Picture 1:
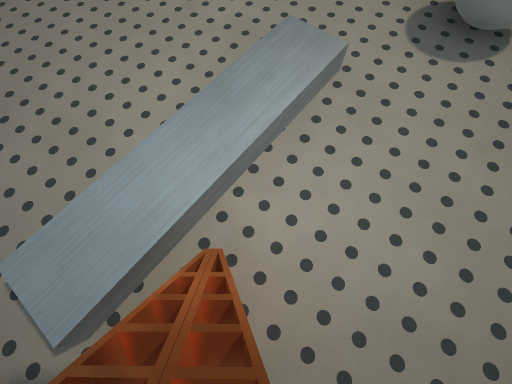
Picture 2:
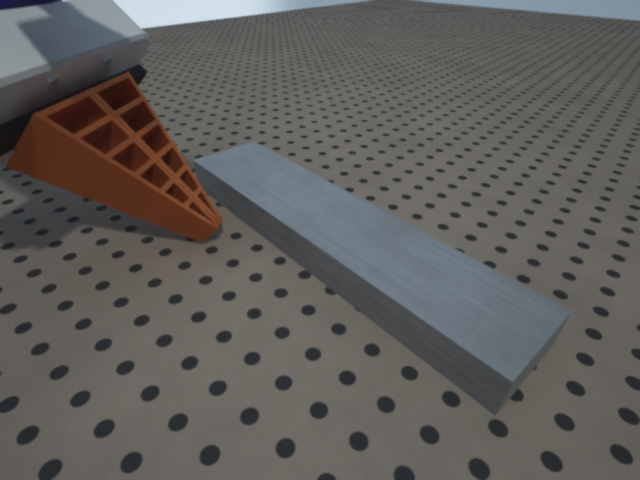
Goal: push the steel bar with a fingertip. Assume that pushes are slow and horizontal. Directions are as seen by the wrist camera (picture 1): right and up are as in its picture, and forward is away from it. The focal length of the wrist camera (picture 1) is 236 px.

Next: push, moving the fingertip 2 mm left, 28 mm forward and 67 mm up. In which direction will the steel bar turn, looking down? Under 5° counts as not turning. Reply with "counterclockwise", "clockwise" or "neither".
neither

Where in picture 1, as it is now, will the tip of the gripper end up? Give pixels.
(220, 128)

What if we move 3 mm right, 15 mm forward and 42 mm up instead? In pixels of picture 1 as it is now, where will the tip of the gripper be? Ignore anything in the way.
(226, 170)
